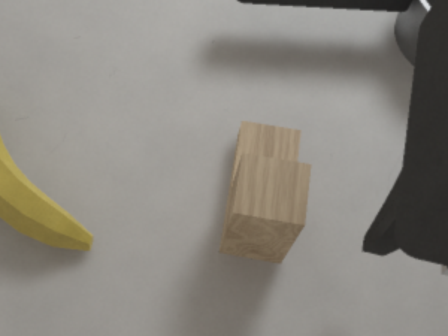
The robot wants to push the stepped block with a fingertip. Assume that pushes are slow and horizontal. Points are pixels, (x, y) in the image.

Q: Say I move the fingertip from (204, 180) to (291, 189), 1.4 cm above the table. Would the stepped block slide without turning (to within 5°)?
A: No
